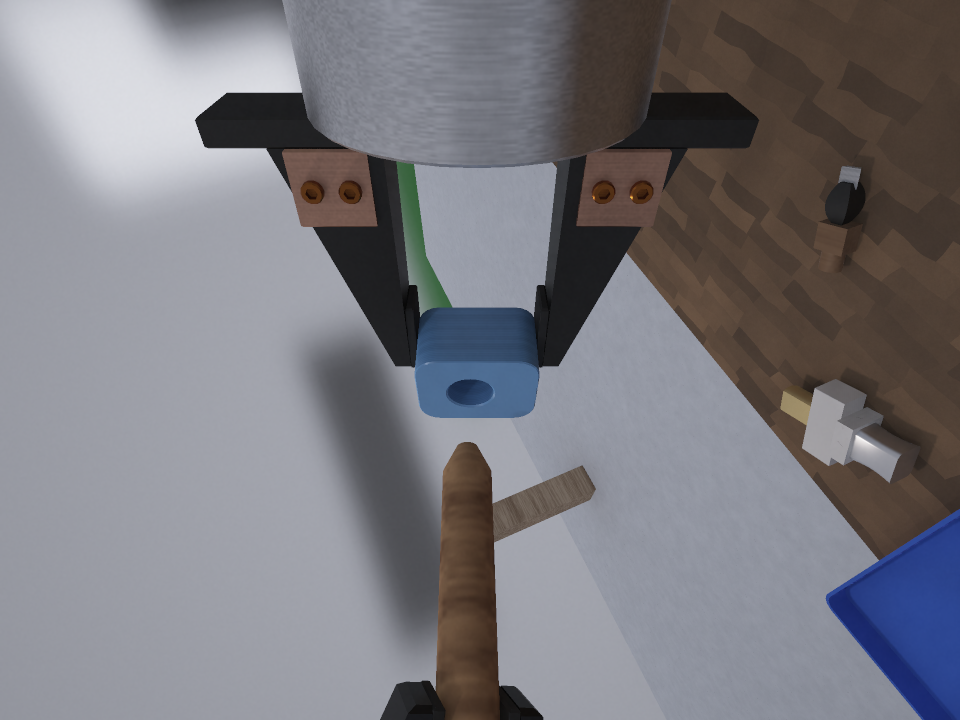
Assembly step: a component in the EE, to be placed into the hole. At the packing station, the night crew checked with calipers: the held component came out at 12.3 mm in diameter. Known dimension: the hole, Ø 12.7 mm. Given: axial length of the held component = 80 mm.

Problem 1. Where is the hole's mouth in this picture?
[470, 393]

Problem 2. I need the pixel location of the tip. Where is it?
[467, 447]

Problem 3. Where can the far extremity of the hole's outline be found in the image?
[470, 406]

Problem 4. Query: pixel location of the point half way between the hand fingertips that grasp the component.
[469, 694]

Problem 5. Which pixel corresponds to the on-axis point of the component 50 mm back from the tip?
[467, 667]

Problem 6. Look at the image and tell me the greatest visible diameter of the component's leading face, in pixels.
21 px

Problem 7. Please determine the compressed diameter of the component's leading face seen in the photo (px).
11 px

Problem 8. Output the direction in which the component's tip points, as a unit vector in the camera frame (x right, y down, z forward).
[-0.01, -0.77, 0.63]

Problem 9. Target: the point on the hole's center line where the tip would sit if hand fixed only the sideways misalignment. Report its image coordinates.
[470, 443]

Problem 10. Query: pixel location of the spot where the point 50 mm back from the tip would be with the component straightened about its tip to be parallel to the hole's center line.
[464, 668]

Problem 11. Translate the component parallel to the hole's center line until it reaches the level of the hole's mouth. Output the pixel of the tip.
[467, 397]

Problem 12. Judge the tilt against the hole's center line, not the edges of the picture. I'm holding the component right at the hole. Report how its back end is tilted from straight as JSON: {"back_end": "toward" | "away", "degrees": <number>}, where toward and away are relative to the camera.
{"back_end": "toward", "degrees": 2}

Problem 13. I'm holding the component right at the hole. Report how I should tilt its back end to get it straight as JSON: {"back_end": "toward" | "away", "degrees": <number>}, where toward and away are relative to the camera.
{"back_end": "away", "degrees": 2}

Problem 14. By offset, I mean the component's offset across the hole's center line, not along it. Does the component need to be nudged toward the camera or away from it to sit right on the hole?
Toward it

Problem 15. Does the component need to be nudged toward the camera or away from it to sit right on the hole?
Toward it

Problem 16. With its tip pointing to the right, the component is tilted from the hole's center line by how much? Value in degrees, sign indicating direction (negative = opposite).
-1
